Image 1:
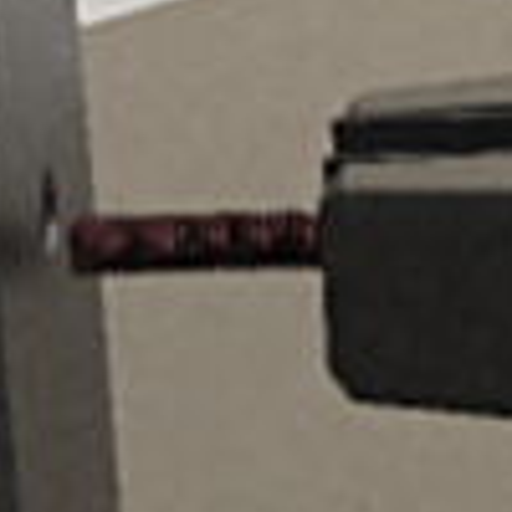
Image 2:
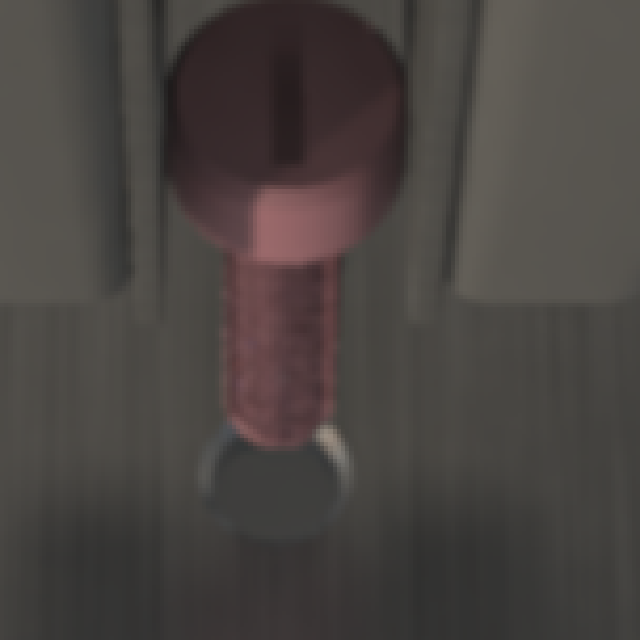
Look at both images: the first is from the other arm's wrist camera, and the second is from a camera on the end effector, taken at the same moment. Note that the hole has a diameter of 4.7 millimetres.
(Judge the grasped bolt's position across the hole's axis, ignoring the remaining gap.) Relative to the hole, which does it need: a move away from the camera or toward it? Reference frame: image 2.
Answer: toward
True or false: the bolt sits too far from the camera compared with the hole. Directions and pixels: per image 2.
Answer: True
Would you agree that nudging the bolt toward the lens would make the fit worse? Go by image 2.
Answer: No
